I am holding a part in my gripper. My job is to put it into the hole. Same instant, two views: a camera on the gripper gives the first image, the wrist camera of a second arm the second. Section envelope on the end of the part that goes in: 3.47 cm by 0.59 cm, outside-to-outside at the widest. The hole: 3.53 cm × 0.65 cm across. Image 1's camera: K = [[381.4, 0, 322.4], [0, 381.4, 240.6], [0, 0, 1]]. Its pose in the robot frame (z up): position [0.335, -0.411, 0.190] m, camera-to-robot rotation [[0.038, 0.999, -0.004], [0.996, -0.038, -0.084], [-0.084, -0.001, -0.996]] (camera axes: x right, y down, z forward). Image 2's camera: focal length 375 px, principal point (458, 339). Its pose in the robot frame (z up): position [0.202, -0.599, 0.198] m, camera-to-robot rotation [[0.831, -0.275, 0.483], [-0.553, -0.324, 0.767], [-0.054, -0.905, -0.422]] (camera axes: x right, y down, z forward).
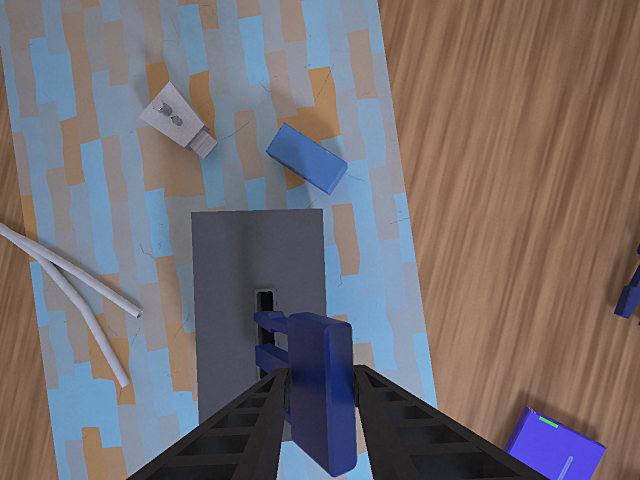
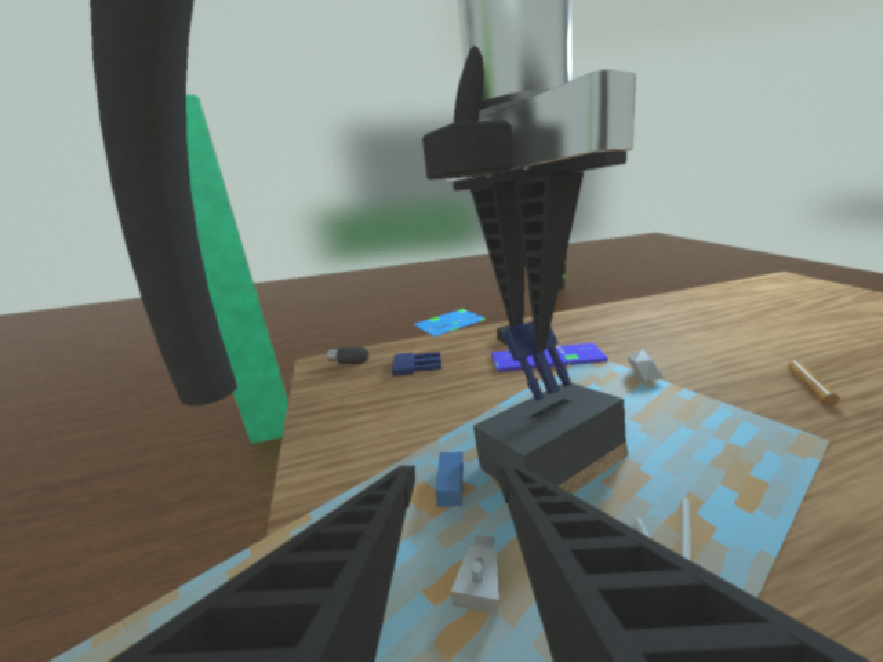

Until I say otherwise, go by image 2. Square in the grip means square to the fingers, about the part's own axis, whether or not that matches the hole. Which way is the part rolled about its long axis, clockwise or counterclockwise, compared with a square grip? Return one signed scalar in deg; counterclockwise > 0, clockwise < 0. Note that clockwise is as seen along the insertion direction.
0
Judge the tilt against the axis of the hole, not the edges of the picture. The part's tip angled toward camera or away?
toward
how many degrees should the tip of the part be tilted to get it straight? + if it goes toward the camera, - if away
-19°
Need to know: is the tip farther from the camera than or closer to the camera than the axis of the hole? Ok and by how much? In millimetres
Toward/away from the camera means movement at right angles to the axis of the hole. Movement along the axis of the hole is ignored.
Farther, 1.9 mm
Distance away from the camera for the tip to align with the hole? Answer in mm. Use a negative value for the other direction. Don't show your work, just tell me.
-1.9
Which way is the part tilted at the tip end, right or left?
Right
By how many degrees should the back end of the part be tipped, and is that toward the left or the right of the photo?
17°, toward the right.
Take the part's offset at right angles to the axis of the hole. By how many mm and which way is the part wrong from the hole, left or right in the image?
3.8 mm right
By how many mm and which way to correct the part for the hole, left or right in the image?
3.8 mm left
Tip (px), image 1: (262, 353)
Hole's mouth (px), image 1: (266, 335)
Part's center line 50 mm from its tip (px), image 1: (337, 396)
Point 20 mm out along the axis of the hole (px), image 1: (264, 348)
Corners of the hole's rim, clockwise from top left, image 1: (256, 291), (272, 290), (276, 378), (259, 379)
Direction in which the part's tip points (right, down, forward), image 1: [-0.53, 0.03, 0.85]
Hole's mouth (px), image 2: (550, 408)
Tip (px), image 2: (554, 392)
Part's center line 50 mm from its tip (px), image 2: (526, 327)
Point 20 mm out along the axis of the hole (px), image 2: (547, 382)
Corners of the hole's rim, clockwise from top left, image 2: (528, 416), (564, 398), (571, 400), (535, 419)
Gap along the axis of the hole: 11.1 mm
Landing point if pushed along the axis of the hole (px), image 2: (555, 406)
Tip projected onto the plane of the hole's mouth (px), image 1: (263, 345)
